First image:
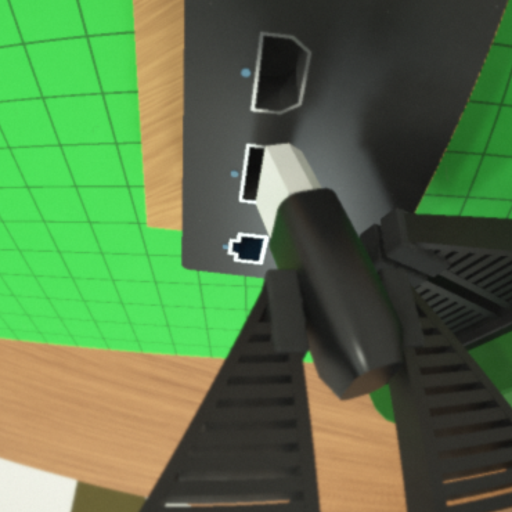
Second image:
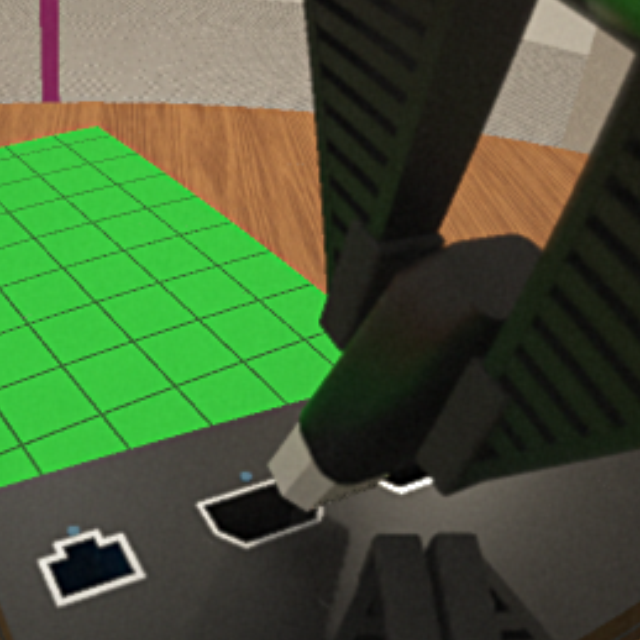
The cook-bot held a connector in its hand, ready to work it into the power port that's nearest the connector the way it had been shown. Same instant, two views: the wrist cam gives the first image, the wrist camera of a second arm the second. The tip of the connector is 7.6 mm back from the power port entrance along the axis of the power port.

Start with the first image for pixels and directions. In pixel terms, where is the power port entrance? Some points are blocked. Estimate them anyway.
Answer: (264,176)
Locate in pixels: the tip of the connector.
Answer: (278,173)
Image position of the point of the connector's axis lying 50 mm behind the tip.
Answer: (362,362)
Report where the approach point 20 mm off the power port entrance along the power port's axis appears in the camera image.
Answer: (261,235)
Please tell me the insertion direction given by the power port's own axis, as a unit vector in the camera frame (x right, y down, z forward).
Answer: [0.14, -0.79, 0.59]
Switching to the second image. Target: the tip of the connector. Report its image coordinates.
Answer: (329,474)
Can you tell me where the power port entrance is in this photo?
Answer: (267,509)
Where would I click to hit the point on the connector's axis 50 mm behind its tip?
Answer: (489,295)
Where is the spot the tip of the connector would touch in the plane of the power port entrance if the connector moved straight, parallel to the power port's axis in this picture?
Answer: (320,504)
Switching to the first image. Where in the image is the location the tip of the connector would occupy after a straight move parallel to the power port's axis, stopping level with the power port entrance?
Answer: (278,152)
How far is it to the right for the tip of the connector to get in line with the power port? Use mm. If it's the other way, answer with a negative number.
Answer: -3.6
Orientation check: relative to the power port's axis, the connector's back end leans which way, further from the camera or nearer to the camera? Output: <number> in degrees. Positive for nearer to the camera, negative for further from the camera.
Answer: -2.9
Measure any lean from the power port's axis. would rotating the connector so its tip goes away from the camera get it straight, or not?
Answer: yes
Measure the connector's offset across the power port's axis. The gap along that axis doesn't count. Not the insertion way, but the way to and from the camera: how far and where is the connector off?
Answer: 8.5 mm too close to the camera
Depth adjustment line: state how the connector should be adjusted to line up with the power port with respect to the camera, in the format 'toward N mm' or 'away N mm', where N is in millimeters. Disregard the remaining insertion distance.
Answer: away 8.5 mm
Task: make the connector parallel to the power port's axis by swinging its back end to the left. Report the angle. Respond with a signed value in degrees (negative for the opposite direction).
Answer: 20.0
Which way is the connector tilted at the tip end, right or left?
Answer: Left
